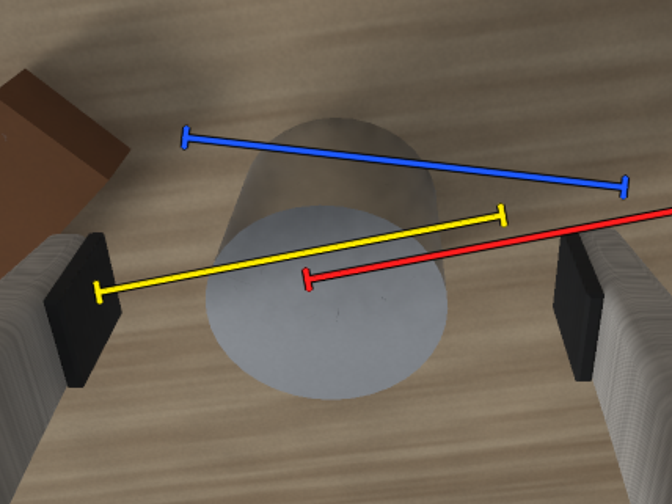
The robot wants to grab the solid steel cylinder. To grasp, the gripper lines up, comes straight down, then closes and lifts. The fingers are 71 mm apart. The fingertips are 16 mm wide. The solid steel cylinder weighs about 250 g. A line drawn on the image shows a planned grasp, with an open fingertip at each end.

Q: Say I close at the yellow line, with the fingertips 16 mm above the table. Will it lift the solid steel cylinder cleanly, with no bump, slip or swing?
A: Yes
